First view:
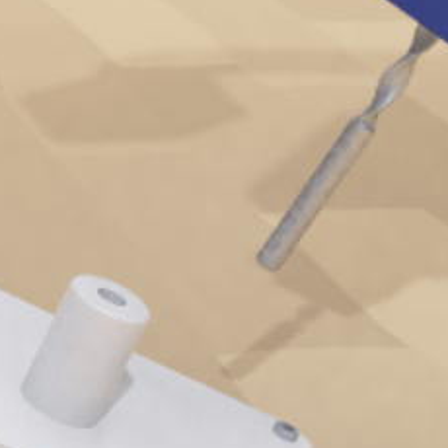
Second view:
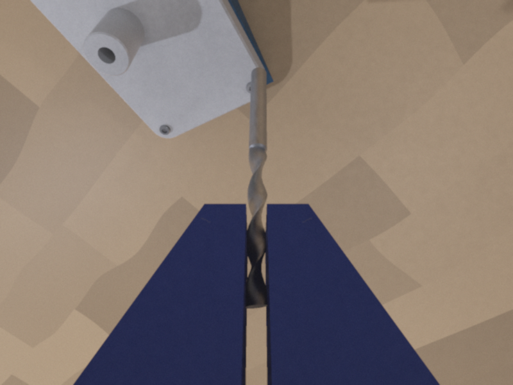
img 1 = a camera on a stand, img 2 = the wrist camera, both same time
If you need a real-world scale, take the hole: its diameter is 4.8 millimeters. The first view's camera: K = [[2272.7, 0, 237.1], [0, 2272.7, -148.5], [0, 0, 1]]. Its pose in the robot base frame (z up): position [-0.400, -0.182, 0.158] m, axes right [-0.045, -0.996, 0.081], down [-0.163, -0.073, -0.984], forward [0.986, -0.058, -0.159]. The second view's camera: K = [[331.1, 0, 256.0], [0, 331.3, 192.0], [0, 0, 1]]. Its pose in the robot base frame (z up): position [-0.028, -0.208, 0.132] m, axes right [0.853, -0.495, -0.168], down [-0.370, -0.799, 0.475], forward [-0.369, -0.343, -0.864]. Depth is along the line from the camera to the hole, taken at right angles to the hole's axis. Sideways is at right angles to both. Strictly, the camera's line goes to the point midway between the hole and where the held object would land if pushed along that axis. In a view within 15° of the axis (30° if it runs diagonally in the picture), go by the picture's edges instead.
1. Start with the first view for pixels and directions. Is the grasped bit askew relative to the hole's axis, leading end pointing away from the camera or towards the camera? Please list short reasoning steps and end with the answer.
If it were straight, the grasped bit would be seen about 72° from end-on
It's seen about 69° from end-on
Its rear end leans 72 - 69 = 3° towards the camera, so its leading end points away from the camera
So: away

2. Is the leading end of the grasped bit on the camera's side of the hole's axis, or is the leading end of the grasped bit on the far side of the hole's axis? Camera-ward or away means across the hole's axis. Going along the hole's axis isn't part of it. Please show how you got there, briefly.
The first view: leading end at [266, 264], hole at [112, 297]
The second view: leading end at [258, 73], hole at [106, 55]
Let g be the gap along the axis, d the offset away from the first view's camera, and s the offset to the right in the first view
s ≈ 18.8 mm
In the first view it looks 15.6 mm out along the axis: 0.94 g + 0.34 d - 0.01 s = 15.6
In the second view it looks -21.2 mm out along the axis: 0.55 g - 0.76 d + 0.34 s = -21.2
Solving: g = 2.9 mm, d = 38.4 mm
So: far side

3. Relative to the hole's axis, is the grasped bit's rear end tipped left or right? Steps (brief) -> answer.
Leading end at [266, 264]
30 mm back along its center line: [368, 117]
If it were straight, that would be at [348, 102]
The difference has a component of 24.6 px right
At about 6.33 px/mm, that's 24.6 / 6.33 = 3.9 mm
Its rear end leans asin(3.9 / 30) = 7° that way, so its leading end points left
So: right
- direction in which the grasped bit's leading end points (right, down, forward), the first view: [-0.54, 0.81, 0.22]
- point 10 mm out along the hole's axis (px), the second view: [94, 73]
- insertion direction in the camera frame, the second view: [0.00, -0.74, 0.67]
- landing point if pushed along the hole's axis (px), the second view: [258, 68]
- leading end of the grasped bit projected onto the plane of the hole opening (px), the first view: [258, 279]

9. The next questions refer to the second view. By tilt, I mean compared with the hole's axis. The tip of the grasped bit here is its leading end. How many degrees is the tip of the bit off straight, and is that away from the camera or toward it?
8°, toward the camera

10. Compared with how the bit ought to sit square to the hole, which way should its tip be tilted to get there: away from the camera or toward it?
Away from the camera
